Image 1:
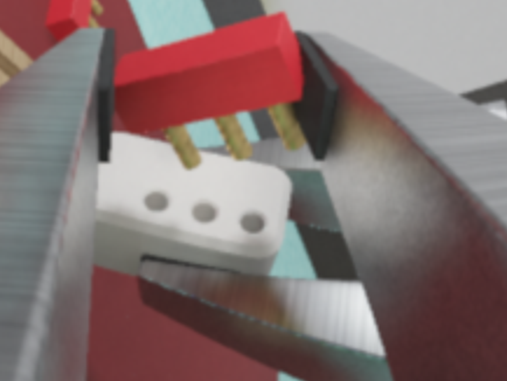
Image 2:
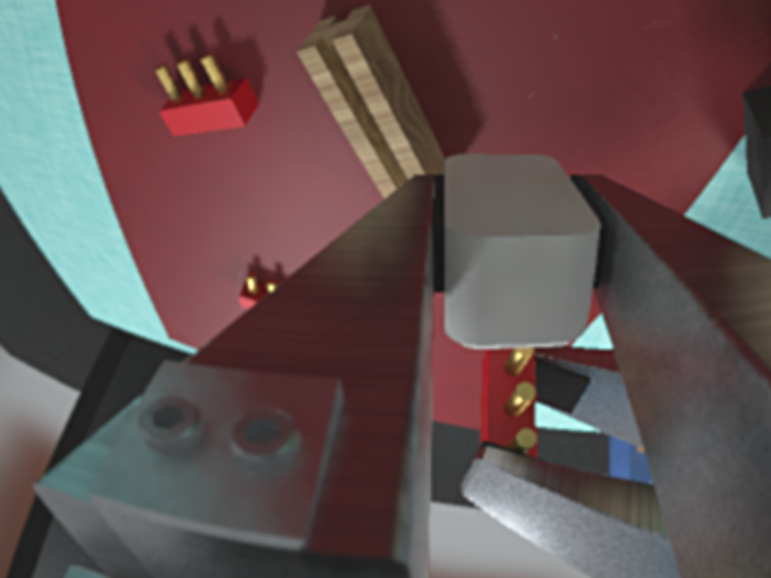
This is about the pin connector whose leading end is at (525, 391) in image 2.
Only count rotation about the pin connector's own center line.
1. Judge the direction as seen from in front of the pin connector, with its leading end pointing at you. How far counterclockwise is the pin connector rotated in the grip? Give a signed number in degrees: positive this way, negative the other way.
19.0
